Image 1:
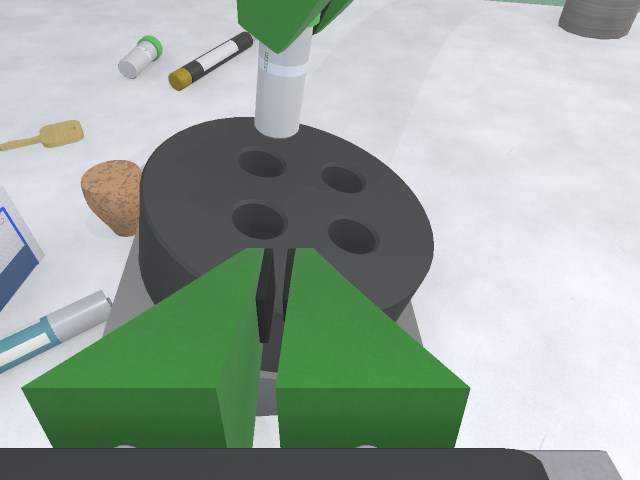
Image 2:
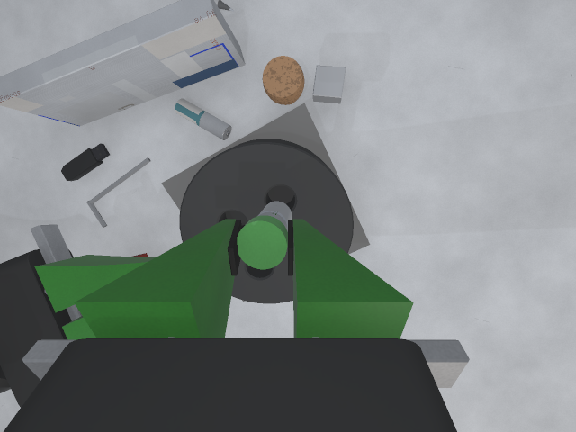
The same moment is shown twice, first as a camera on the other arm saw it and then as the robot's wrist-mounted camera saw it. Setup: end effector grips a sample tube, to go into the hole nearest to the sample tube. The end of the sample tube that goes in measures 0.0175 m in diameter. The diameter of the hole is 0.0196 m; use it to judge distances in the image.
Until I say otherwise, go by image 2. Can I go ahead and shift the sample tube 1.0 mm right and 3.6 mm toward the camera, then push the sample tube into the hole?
No. Tilt the sample tube's tail end 5.6° right and 4.8° away from the camera, pivoting on its tip. Then make that move, and slide it straight in.
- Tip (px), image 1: [276, 127]
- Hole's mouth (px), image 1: [261, 161]
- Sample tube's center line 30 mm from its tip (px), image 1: [284, 52]
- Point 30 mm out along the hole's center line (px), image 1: [276, 97]
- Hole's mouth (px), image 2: [280, 200]
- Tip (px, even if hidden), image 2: [277, 215]
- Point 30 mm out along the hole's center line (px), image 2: [279, 215]
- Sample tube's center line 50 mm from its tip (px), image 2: [262, 244]
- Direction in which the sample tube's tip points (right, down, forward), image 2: [0.09, -0.24, 0.97]
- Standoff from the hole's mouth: 19.1 mm
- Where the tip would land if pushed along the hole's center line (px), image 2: [278, 205]
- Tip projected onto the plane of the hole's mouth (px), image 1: [267, 166]
